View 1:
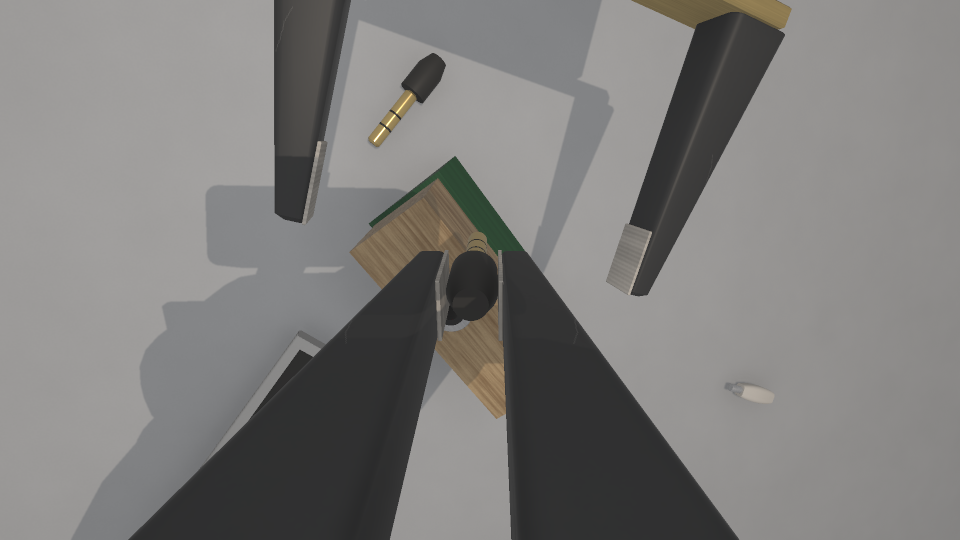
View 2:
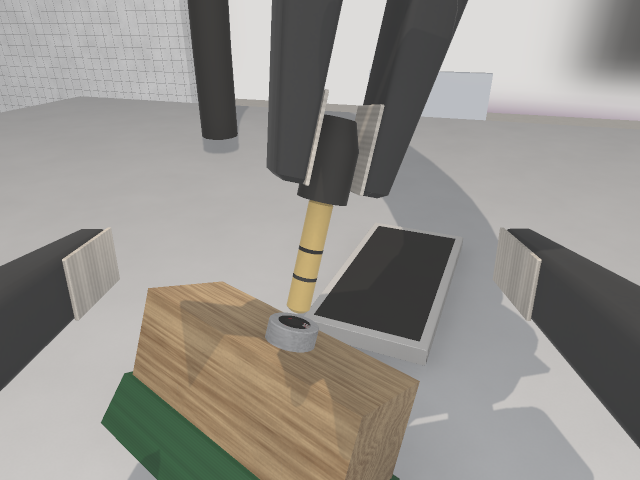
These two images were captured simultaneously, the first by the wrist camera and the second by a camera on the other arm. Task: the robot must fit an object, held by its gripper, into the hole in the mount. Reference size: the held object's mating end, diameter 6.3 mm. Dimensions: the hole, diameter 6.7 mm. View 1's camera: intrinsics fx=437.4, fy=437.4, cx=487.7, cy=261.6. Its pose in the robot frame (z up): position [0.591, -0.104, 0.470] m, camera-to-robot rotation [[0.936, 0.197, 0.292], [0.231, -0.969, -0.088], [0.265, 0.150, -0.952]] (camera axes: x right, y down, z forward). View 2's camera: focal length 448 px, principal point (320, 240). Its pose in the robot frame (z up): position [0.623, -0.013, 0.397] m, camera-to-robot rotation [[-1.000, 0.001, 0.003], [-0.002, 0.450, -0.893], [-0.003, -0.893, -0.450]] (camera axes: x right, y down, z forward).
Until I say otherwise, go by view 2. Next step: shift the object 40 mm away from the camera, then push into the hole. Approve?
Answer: No. Tilt the object's rear end 2° away from the camera, pivoting on its tip. Then make that move, and guide it straight in.
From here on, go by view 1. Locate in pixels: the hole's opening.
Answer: (450, 312)
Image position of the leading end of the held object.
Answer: (477, 240)
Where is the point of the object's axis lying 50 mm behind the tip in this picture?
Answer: (470, 304)
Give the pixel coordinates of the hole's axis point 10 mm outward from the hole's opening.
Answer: (447, 325)
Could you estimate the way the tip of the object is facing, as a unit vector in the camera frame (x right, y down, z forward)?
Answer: [0.01, -0.34, 0.94]
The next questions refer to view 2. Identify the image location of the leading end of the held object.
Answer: (297, 310)
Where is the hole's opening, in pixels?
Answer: (294, 321)
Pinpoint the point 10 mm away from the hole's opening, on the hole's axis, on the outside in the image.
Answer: (300, 295)
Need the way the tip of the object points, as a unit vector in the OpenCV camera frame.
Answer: [-0.21, 0.96, 0.20]
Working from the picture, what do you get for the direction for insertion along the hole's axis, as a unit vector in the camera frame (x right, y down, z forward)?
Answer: [-0.23, 0.96, 0.16]
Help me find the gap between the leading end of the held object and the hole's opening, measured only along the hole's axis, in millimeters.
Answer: 18 mm
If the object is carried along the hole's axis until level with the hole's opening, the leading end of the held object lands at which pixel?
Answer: (282, 371)
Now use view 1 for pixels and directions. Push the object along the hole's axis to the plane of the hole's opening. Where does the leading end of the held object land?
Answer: (480, 224)
